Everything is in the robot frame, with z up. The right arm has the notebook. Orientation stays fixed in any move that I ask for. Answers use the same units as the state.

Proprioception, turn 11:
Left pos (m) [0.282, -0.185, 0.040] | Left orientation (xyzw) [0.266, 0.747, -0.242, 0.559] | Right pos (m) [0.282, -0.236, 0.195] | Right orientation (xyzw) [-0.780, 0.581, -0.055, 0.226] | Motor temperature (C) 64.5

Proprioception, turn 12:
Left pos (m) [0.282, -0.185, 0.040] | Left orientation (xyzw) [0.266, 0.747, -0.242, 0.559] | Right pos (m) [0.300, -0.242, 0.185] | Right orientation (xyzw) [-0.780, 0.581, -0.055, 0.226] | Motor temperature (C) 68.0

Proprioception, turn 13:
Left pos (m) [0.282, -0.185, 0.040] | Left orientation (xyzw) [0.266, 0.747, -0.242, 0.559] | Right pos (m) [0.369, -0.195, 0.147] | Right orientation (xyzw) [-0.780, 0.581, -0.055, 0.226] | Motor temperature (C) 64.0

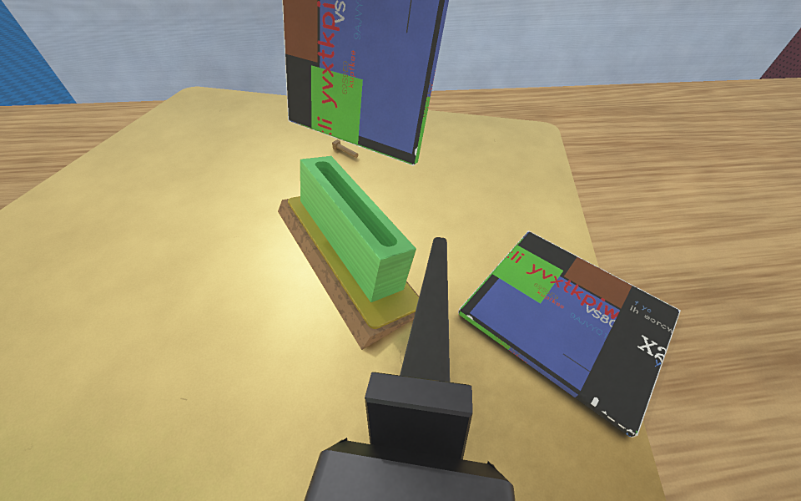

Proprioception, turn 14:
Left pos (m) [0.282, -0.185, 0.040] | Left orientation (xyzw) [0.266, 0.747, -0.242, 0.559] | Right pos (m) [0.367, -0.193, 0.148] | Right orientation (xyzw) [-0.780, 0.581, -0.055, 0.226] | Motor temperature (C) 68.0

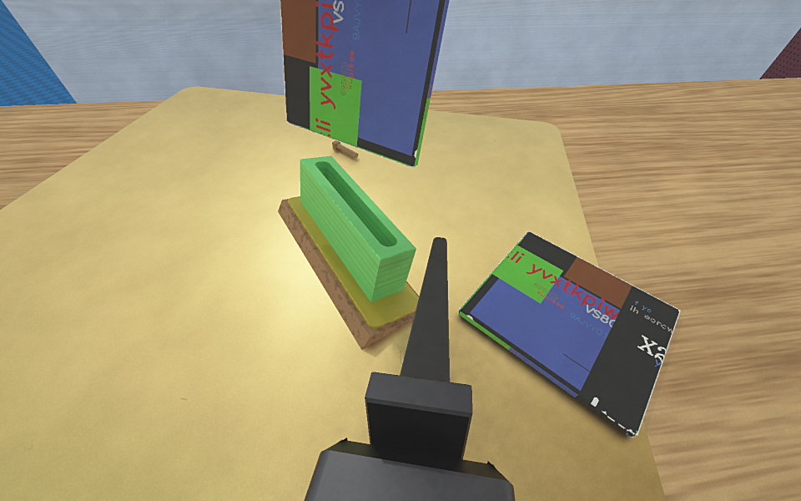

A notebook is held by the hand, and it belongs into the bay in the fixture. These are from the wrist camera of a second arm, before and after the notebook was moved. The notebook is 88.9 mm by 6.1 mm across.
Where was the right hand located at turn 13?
[0.369, -0.195, 0.147]

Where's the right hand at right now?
[0.367, -0.193, 0.148]
